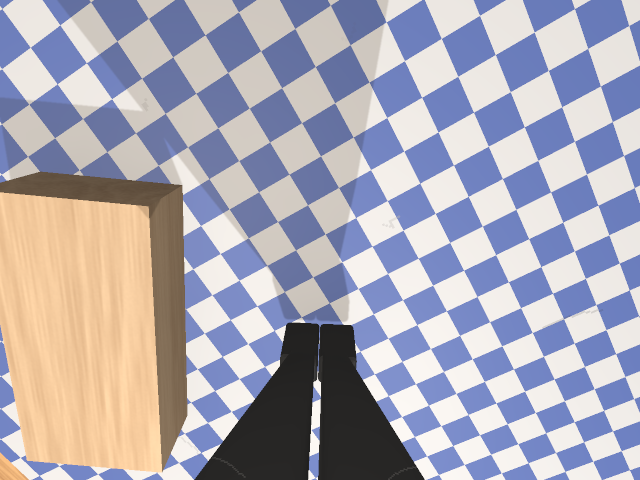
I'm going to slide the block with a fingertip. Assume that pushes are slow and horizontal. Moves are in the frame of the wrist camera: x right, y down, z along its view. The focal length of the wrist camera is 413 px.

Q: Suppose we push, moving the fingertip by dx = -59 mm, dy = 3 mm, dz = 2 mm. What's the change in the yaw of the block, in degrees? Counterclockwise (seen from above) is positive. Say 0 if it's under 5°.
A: -23

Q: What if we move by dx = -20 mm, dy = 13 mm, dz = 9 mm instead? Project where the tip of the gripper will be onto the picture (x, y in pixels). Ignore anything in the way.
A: (254, 370)
